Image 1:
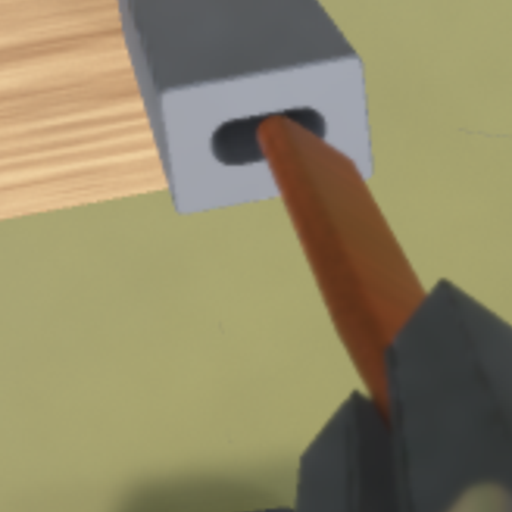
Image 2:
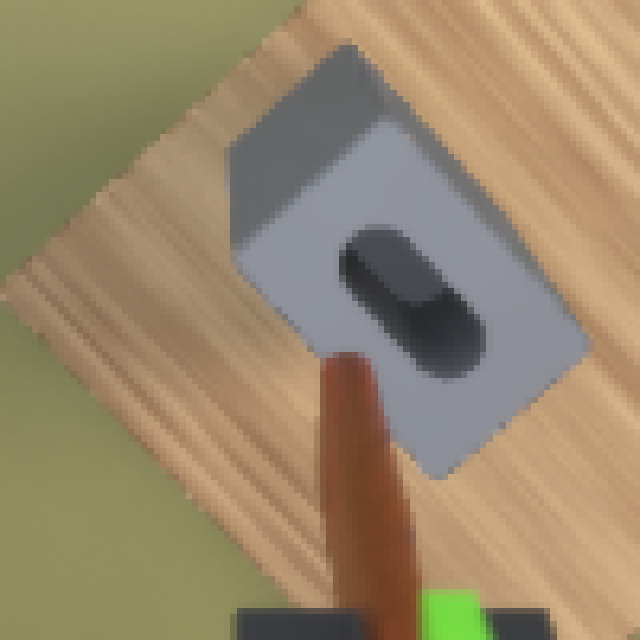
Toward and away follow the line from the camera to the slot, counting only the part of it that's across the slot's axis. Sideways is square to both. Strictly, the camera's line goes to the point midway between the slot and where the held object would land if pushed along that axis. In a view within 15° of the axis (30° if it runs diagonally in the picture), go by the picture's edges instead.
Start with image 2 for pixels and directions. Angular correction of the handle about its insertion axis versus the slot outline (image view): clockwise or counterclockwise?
counterclockwise
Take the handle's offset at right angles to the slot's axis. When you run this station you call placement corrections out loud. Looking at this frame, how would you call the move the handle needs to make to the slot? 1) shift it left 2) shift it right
2
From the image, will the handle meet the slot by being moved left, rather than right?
No
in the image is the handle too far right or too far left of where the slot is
too far left
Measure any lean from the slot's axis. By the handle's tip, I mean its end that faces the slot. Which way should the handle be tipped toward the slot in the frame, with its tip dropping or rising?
dropping
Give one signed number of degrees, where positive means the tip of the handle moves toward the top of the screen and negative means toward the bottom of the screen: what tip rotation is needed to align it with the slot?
-2
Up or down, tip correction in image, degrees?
Down 2°
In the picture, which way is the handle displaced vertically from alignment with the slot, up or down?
Down
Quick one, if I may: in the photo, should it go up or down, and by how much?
Up, 5.6 mm
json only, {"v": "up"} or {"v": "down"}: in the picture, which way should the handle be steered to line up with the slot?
{"v": "up"}
